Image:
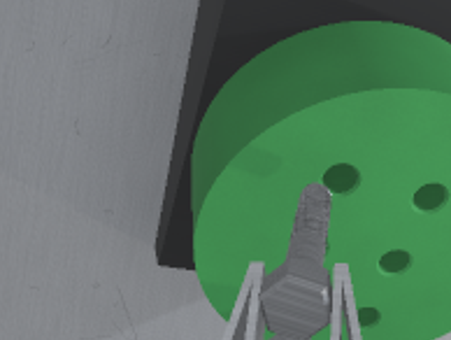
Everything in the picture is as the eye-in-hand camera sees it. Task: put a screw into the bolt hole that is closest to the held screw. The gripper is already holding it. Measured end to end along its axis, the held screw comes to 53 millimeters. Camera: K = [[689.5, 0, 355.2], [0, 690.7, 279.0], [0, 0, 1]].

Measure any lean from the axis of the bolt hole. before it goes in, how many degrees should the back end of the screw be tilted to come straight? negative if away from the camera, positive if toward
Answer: -18°

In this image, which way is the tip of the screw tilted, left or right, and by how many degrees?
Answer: Right, 8 degrees

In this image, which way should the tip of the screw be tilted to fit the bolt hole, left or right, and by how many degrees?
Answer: Left, 8 degrees

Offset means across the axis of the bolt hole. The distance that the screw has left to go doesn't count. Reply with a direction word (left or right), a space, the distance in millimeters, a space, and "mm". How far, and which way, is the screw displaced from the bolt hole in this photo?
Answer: left 7.0 mm

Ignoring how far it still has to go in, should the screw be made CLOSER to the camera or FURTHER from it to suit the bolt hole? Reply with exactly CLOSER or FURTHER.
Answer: FURTHER

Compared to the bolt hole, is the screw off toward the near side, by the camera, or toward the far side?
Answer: Toward the near side, 3.4 mm.

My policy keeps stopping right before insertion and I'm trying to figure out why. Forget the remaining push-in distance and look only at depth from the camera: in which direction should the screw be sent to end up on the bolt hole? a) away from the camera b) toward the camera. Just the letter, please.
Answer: a
